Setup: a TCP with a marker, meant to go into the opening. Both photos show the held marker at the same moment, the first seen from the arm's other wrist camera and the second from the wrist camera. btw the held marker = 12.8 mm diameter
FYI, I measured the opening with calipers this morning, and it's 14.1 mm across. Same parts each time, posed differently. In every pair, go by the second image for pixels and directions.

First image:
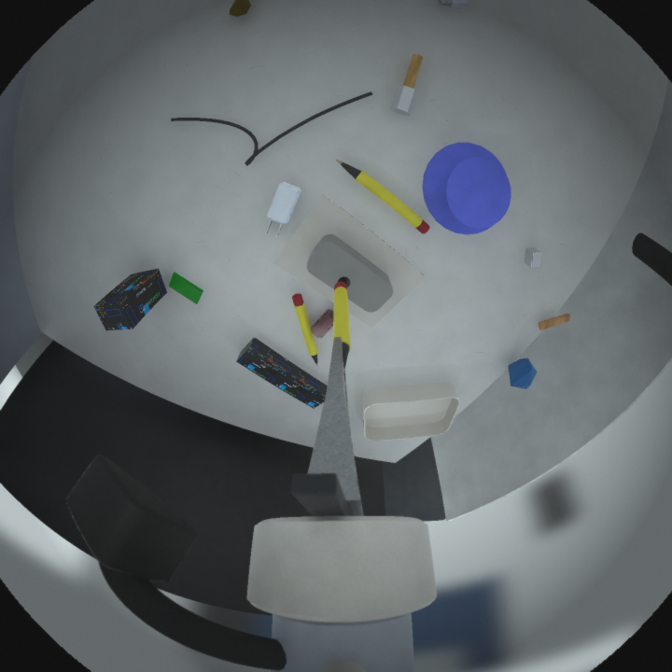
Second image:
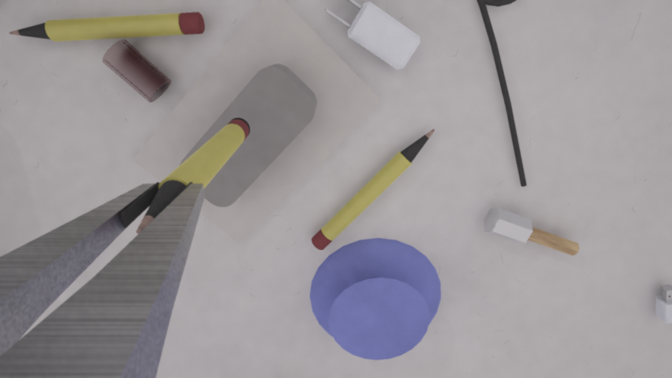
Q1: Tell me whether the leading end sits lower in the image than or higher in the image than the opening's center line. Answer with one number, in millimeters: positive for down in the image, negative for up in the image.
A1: -3
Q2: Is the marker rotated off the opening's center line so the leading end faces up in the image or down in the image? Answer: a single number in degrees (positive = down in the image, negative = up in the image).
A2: -1.4
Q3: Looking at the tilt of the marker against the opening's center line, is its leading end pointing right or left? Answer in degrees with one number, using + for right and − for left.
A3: 0.0
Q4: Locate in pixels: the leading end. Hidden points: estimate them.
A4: [238, 129]
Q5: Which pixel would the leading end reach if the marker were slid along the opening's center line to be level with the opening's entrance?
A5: [244, 124]

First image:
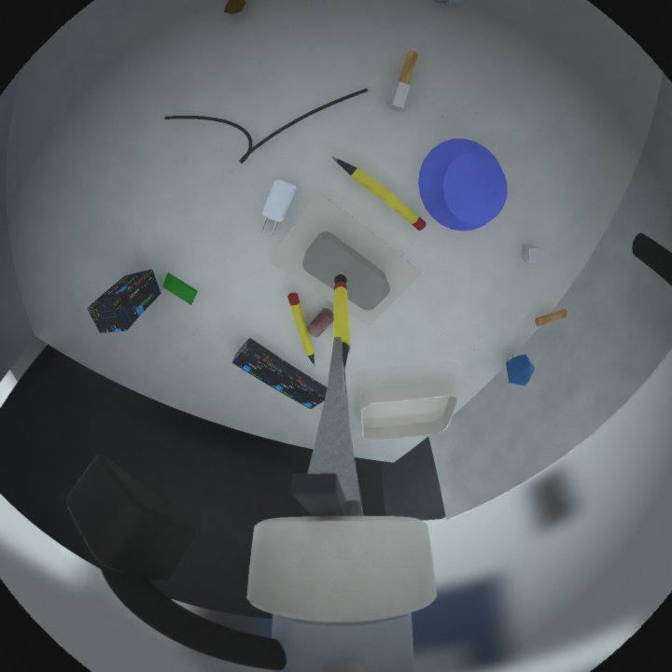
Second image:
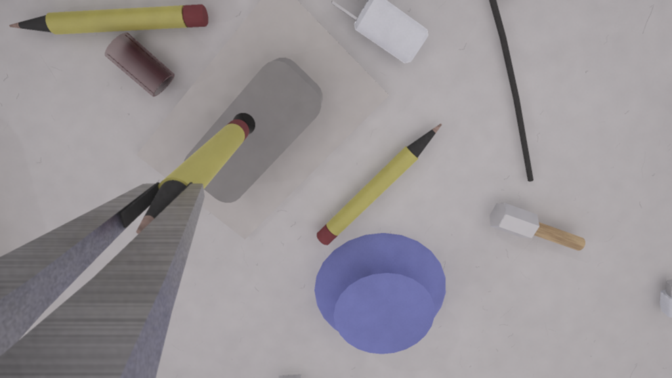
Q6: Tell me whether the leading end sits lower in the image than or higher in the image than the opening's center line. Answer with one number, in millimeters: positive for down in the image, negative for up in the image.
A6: 0
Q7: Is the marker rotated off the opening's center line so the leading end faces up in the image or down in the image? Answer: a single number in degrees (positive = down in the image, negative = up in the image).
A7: 0.0
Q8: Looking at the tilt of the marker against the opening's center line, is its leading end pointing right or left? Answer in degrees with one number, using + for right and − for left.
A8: 0.0
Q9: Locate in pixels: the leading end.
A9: [238, 129]
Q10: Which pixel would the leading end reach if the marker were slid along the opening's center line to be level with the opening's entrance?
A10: [243, 124]
